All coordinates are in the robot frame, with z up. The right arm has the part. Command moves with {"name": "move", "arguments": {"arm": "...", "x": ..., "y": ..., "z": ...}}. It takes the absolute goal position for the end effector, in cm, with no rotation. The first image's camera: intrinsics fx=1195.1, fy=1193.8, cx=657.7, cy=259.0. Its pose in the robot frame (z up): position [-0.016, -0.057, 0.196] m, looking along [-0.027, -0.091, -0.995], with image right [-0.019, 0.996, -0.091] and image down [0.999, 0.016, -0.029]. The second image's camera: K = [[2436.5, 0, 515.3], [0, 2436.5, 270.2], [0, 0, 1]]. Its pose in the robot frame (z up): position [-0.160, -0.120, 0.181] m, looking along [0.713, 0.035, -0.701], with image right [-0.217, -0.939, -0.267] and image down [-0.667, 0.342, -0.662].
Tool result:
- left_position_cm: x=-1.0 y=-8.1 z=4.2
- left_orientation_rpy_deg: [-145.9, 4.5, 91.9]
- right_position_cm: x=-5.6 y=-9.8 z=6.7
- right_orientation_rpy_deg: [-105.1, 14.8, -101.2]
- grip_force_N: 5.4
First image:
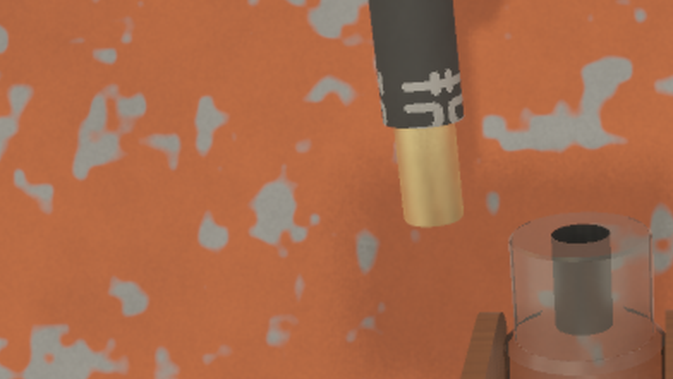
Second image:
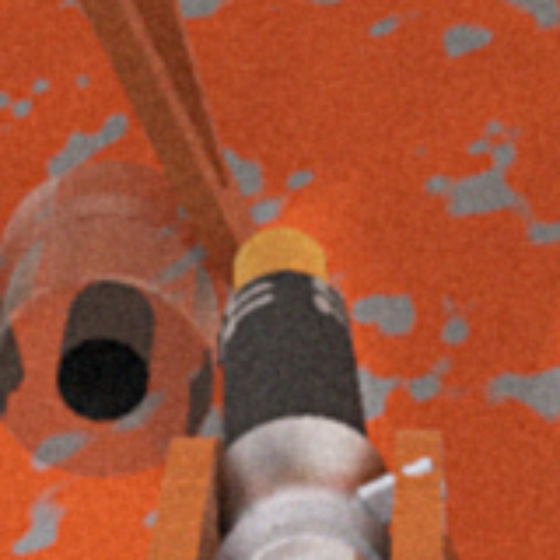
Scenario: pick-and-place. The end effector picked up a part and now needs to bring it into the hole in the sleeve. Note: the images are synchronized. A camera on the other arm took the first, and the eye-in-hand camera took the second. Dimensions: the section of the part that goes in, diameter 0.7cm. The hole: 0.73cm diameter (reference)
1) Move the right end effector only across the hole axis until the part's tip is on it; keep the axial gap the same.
{"name": "move", "arguments": {"arm": "right", "x": -5.8, "y": -8.1, "z": 6.2}}
